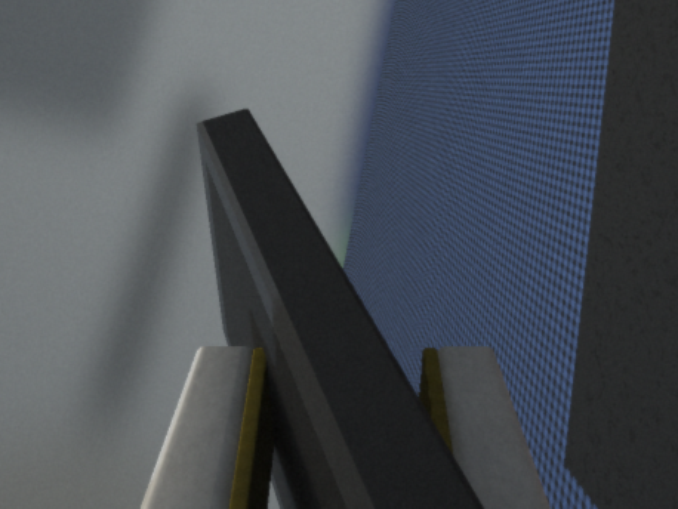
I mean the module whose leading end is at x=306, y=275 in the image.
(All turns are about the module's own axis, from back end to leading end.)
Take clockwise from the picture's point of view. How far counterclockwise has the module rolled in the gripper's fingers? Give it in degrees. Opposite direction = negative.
28
